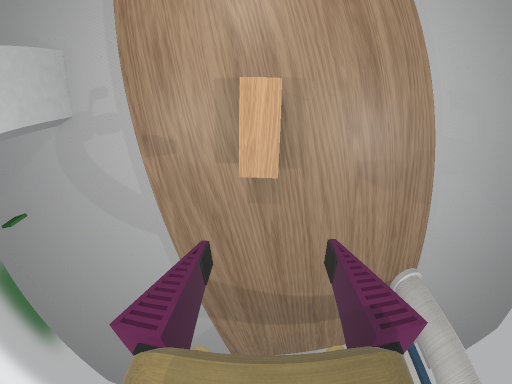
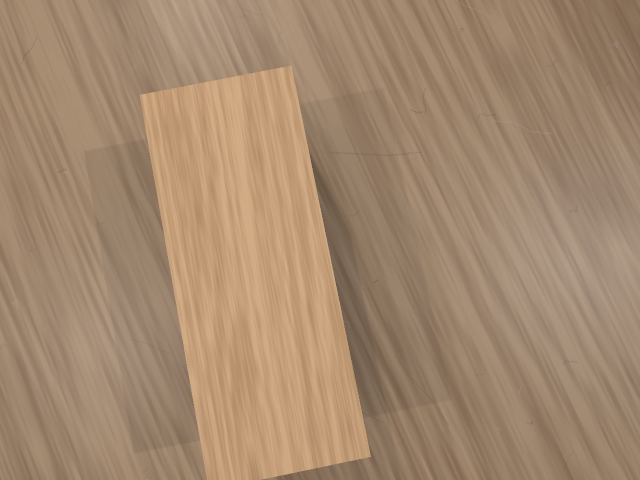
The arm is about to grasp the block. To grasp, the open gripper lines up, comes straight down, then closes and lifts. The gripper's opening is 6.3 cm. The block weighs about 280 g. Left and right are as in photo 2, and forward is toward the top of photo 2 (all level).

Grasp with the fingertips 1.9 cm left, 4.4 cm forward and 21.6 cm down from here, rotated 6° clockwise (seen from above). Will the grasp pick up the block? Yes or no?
Yes
